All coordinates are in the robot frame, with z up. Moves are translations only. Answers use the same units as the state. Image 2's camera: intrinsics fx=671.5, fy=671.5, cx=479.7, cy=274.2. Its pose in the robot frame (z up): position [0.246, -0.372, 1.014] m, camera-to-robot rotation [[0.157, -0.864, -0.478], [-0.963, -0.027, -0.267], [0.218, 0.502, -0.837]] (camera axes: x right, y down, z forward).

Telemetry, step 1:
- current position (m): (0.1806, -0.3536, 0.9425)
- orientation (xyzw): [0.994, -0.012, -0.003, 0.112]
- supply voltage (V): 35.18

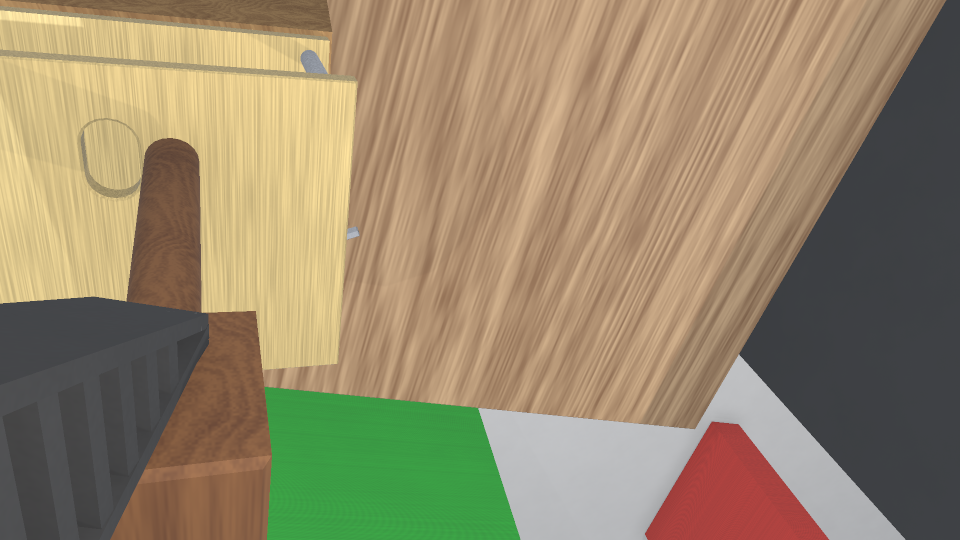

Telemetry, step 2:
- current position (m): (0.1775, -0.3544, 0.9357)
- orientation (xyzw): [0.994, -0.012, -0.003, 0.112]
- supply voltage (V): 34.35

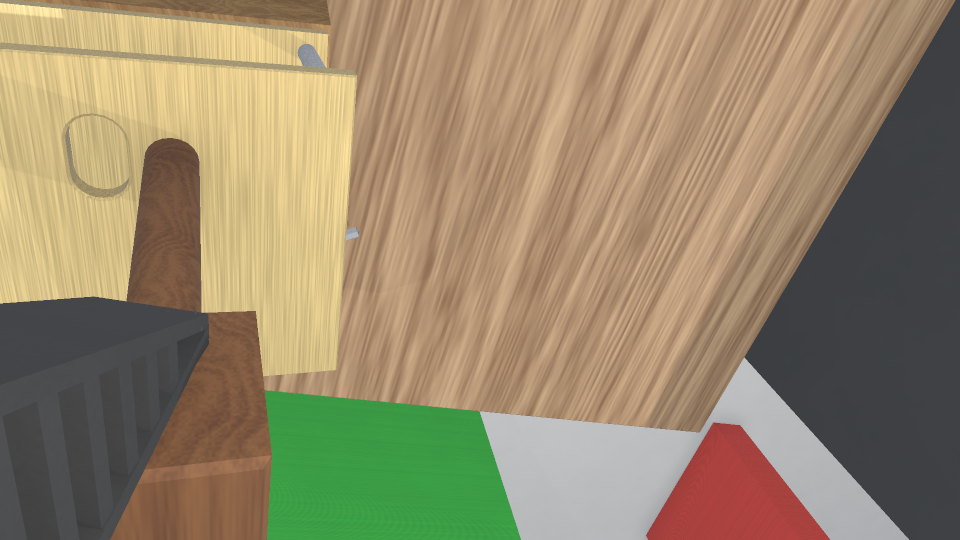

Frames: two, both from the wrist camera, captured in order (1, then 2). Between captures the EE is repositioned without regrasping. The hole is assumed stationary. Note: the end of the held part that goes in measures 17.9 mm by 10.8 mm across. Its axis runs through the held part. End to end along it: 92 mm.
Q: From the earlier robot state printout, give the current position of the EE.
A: (0.1775, -0.3544, 0.9357)
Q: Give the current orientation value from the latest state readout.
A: [0.994, -0.012, -0.003, 0.112]
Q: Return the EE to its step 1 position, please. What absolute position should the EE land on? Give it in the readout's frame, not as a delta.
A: (0.1806, -0.3536, 0.9425)
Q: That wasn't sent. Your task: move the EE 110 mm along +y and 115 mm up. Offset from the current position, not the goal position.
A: (0.0000, 0.1100, 0.1150)
